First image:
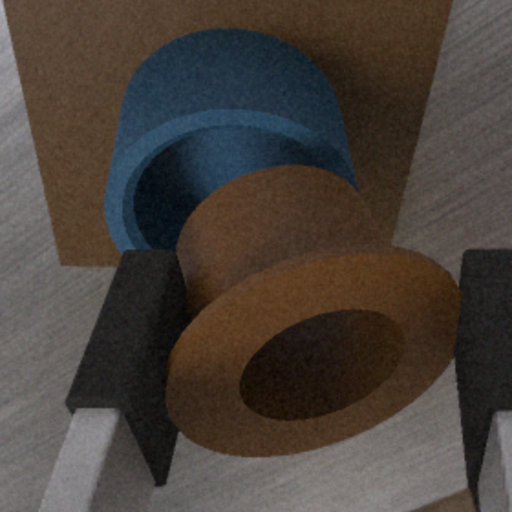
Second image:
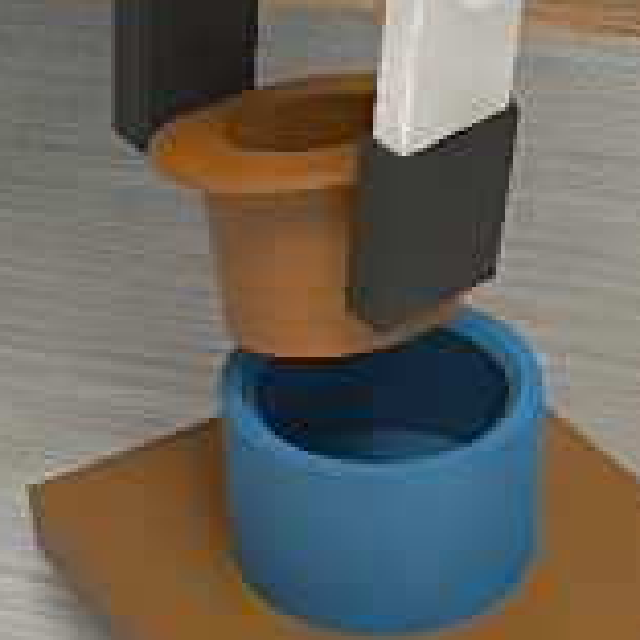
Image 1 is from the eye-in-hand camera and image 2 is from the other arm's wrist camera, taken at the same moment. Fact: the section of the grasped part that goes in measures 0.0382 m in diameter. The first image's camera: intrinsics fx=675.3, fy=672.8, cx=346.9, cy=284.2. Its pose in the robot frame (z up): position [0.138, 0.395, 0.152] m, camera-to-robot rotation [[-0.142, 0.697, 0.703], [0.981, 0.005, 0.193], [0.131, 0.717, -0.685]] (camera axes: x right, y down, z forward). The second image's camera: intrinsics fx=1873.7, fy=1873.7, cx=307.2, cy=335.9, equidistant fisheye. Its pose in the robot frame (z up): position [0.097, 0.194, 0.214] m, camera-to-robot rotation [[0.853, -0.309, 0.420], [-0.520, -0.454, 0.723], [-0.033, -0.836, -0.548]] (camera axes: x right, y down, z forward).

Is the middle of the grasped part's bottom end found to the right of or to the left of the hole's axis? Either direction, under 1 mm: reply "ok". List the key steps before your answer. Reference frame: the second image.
Leading end at x=343, y=306, hole at x=380, y=378
Gap along the axis ≈ 10.4 mm
Pushed straight in, it lands at x=344, y=361
Its miss has a component of 35.6 px left
Scale that way ≈ 6.27 px/mm
Offset = 35.6 / 6.27 = 5.7 mm
Answer: Left
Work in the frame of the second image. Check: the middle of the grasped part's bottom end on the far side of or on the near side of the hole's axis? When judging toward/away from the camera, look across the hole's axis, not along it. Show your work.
The second image: leading end at x=343, y=306, hole at x=380, y=378
The first image: leading end at x=275, y=246, hole at x=236, y=218
Let g be the gap along the axis, d the offset away from the second image's camera, and s the offset to the right in the second image
s ≈ -5.7 mm
In the second image it looks 11.4 mm out along the axis: 0.82 g + 0.57 d + 0.01 s = 11.4
In the first image it looks 7.4 mm across the axis (right is positive): 0.82 d - 0.57 s = 7.4
Solving: g = 10.5 mm, d = 5.1 mm
Answer: Far side
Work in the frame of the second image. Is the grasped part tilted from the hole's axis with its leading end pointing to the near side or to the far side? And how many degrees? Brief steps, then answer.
If it were straight, the grasped part would be seen about 58° from end-on
It's seen about 68° from end-on
Its rear end leans 68 - 58 = 10° to the far side, so its leading end points to the near side
Answer: Near side, 10 degrees
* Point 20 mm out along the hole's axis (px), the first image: x=238, y=289
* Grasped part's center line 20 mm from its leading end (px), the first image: x=305, y=321
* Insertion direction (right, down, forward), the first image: [-0.13, -0.72, 0.68]
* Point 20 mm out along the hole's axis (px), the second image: x=379, y=270
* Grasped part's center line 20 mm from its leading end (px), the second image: x=325, y=187
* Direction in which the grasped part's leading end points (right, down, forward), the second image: [0.15, 0.91, 0.39]
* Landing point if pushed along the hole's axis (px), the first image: x=272, y=211
